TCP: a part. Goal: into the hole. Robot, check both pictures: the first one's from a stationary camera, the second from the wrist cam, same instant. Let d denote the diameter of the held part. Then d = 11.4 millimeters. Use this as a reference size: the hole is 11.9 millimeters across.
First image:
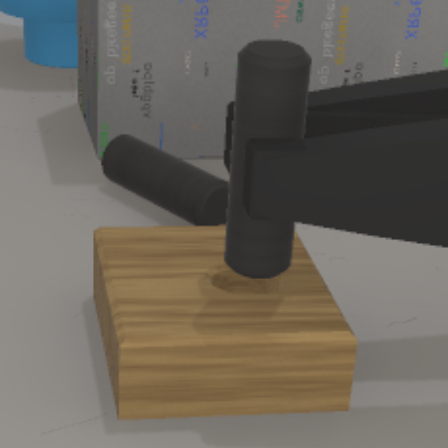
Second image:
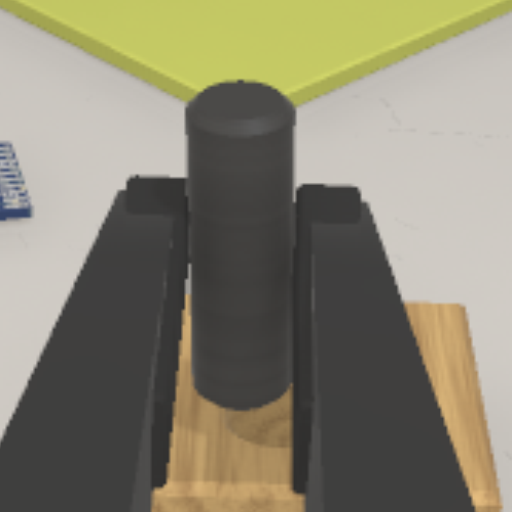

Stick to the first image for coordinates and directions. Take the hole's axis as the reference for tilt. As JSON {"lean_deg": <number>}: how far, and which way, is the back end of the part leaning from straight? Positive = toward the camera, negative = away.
{"lean_deg": 3}
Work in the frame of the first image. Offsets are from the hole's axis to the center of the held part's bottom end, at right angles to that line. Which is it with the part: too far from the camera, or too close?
Too close to the camera, 4 mm.
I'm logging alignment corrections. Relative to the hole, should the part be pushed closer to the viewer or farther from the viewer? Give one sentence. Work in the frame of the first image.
It should be pushed farther from the viewer.
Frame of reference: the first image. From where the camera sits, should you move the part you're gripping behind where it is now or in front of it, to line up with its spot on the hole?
Behind
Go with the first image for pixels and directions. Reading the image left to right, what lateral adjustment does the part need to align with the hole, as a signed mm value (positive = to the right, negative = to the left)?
-2 mm
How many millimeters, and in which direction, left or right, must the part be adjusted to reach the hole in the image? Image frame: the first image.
2 mm, left
